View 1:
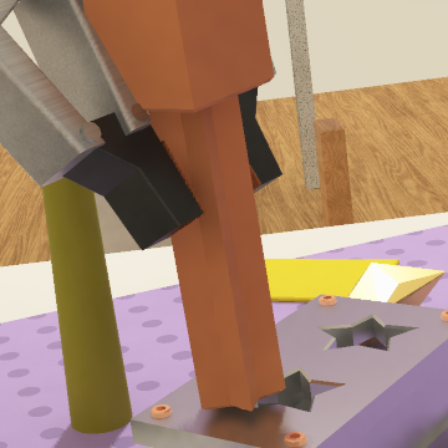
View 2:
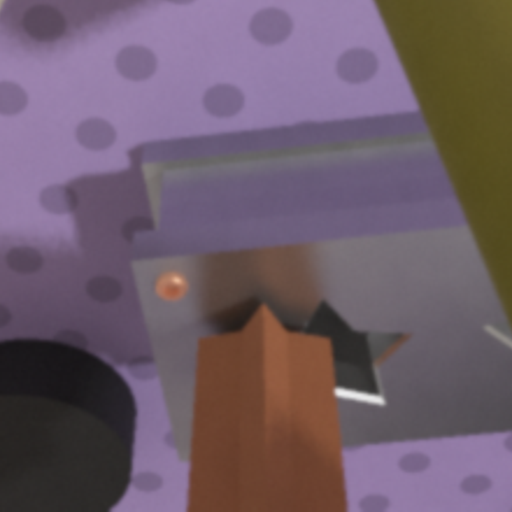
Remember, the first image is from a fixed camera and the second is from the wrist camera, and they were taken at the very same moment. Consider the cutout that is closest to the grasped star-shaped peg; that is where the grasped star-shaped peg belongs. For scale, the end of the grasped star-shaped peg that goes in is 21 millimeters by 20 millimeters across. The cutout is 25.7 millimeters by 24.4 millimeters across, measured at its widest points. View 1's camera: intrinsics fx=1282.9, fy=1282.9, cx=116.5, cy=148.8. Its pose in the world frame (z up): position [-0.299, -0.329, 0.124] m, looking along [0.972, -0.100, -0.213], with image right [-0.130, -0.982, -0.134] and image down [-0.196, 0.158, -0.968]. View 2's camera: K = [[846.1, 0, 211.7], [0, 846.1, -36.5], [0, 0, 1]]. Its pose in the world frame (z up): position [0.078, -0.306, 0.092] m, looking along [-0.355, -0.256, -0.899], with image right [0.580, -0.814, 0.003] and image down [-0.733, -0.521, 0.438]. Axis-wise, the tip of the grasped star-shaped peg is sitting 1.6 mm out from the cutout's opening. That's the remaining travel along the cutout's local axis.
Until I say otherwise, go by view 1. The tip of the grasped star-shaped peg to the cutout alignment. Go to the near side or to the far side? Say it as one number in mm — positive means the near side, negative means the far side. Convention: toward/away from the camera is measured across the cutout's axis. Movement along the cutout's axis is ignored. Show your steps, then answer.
View 1: tip at (240, 396), cutout at (286, 390)
View 2: tip at (264, 349), cutout at (329, 361)
Let g be the gap along the axis, d the offset away from view 1's camera, and s the offset to the right in view 1
s ≈ -11.2 mm
In view 1 it looks -0.5 mm out along the axis: 0.92 g + 0.4 d + 0.01 s = -0.5
In view 2 it looks -10.2 mm across the axis (right is positive): 0.83 d + 0.56 s = -10.2
Solving: g = 1.6 mm, d = -4.7 mm
Answer: -4.7

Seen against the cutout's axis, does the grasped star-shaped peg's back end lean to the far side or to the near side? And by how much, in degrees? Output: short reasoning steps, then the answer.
If it were straight, the grasped star-shaped peg would be seen about 66° from end-on
It's seen about 65° from end-on
Its back end leans 66 - 65 = 1° to the near side, so its tip points to the far side
Answer: Near side, 1 deg

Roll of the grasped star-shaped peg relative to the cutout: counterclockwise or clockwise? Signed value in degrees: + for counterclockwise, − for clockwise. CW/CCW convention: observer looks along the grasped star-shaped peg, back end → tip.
-6

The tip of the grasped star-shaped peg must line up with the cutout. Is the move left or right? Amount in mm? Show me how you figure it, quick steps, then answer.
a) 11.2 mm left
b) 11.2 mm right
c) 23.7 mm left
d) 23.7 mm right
Tip at (240, 396), cutout at (286, 390)
Gap along the axis ≈ 1.6 mm
Pushed straight in, it lands at (241, 402)
Its miss has a component of 46.3 px left
Scale that way ≈ 4.12 px/mm
Offset = 46.3 / 4.12 = 11.2 mm
Answer: b
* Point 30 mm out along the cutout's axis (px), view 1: (273, 274)
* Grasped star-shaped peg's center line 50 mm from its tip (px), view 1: (207, 201)
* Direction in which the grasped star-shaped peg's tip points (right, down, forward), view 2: [0.04, -0.42, 0.91]
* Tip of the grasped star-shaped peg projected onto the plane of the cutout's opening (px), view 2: (263, 340)

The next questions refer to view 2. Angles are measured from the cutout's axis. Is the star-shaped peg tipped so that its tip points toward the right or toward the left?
Its tip points toward the right.
